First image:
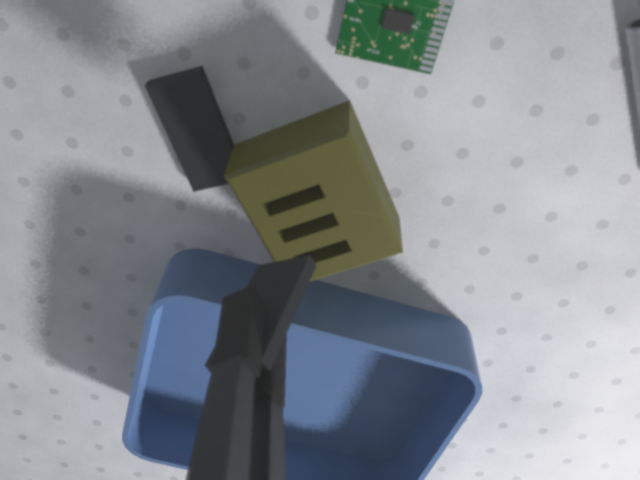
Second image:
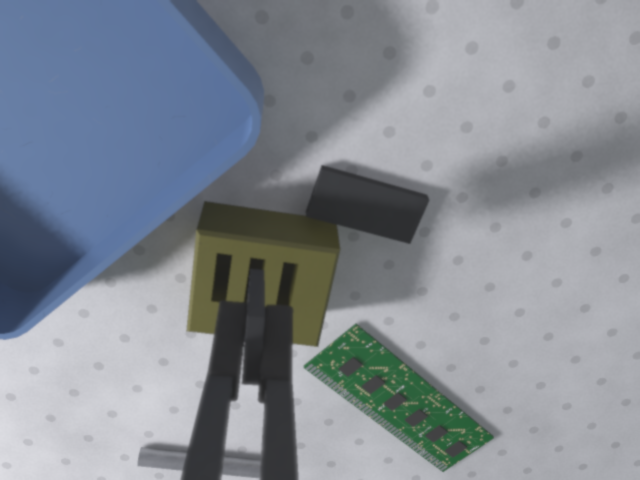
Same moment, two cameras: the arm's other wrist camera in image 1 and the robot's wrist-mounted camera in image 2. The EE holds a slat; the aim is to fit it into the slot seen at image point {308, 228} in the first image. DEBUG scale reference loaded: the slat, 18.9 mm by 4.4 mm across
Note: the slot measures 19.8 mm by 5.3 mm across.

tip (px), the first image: x=287, y=264
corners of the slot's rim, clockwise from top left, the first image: x=277, y=231, x=333, y=212, x=339, y=225, x=284, y=243
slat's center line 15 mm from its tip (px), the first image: x=270, y=299
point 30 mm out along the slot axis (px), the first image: x=301, y=287
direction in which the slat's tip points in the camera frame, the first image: [0.29, -0.63, 0.72]
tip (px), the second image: x=254, y=298
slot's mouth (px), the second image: x=254, y=282
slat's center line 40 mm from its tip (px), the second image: x=253, y=350
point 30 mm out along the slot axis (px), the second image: x=249, y=337
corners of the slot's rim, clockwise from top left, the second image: x=250, y=257, x=265, y=259, x=258, y=307, x=243, y=305
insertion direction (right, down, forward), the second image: [-0.04, -0.48, 0.87]
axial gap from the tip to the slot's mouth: 17 mm
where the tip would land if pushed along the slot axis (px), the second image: x=257, y=269
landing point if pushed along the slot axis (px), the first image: x=292, y=232
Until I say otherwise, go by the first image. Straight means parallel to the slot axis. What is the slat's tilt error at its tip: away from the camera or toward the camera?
The tip is off by 8° toward the camera.
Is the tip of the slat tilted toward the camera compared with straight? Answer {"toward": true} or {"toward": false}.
{"toward": true}
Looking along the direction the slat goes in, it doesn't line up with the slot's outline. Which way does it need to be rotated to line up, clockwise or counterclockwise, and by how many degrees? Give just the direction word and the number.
clockwise 3
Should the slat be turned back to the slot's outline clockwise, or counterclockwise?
clockwise
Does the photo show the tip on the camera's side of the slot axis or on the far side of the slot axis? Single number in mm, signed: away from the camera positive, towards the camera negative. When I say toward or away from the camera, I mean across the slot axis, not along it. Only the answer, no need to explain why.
+3
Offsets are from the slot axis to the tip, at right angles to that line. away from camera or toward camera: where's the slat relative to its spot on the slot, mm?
away from camera, 3 mm
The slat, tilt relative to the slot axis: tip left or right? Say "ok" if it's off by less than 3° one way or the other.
right
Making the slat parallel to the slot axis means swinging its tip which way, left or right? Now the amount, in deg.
left, 13°
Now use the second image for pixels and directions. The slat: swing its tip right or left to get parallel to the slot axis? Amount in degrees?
right, 1°
